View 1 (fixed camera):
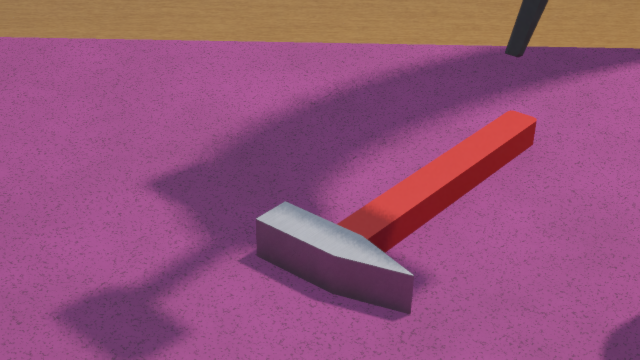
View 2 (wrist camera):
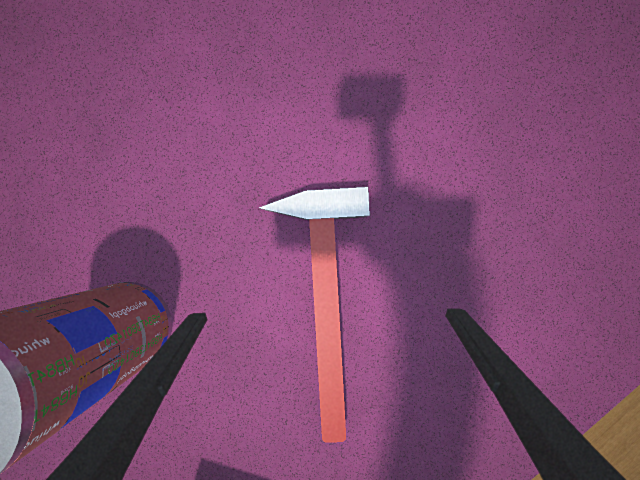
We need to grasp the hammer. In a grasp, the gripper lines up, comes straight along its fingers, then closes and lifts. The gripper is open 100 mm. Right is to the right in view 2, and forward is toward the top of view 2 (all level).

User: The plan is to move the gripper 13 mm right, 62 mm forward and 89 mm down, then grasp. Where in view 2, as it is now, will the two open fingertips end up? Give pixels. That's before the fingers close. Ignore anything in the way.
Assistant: (276, 198) and (408, 194)

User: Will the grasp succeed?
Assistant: No.
